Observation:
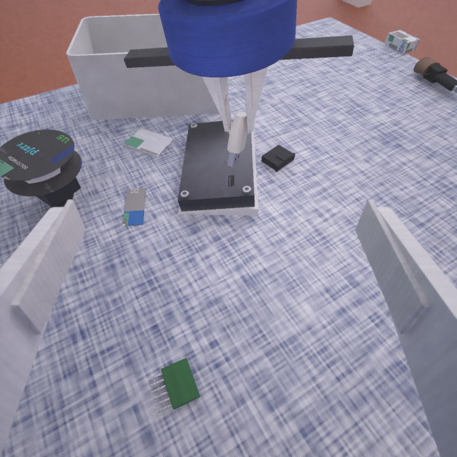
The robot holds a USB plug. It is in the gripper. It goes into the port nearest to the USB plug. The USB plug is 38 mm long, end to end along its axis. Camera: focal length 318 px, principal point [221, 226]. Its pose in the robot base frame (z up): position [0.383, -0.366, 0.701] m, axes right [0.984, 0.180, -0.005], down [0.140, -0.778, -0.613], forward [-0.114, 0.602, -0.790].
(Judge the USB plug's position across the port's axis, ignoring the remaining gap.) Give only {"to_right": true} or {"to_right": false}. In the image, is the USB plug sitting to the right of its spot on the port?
{"to_right": true}
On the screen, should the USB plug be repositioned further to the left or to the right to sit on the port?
It should be repositioned further to the left.
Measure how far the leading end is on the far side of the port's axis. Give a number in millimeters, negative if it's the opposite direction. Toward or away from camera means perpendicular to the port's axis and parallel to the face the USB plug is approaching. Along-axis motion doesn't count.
-0.7
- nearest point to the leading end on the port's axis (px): [228, 163]
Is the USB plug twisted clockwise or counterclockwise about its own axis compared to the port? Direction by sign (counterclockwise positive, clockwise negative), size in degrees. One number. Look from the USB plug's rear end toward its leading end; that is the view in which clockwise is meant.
-26
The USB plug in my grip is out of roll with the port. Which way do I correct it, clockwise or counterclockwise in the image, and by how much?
Counterclockwise, by 26°.
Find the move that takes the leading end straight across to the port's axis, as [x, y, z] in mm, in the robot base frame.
[-3.5, -0.2, -0.5]
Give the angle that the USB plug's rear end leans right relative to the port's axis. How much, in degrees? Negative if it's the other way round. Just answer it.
16
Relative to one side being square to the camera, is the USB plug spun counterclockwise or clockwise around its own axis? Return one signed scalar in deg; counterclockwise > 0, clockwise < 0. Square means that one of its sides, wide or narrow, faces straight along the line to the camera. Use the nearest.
-21
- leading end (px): [233, 163]
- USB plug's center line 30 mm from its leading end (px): [239, 126]
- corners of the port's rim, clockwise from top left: [228, 175], [234, 174], [234, 185], [227, 186]
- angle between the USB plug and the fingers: 19 deg
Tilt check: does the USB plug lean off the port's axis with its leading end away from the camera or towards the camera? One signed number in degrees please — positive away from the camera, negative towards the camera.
-10
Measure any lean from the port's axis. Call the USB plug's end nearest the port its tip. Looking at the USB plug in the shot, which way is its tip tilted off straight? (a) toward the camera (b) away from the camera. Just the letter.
a
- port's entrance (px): [231, 180]
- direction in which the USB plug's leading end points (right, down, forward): [-0.14, 0.75, 0.65]
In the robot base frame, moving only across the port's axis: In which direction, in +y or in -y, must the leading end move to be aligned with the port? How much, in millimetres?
-y, 0.2 mm
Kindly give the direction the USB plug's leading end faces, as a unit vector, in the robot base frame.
[-0.10, -0.22, -0.97]
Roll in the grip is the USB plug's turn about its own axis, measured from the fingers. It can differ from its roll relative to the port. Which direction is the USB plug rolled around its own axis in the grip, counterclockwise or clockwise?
clockwise
